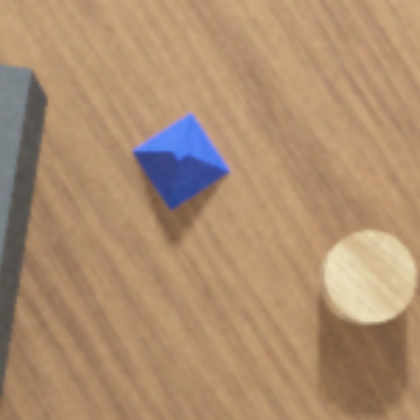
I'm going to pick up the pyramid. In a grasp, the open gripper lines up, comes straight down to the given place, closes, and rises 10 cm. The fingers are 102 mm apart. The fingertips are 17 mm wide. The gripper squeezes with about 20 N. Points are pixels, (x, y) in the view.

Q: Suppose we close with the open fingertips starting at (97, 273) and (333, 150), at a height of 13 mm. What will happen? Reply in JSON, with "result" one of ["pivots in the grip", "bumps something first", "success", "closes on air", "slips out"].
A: {"result": "closes on air"}
